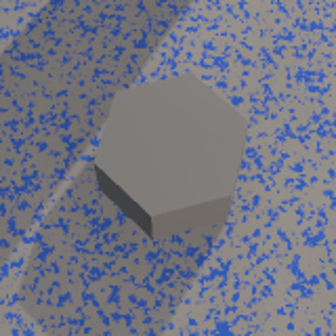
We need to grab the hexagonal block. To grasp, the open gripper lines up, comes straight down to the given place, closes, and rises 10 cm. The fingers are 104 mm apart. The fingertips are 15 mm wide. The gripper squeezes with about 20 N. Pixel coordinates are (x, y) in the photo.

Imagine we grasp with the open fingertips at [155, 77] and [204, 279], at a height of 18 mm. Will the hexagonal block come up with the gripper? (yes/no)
yes
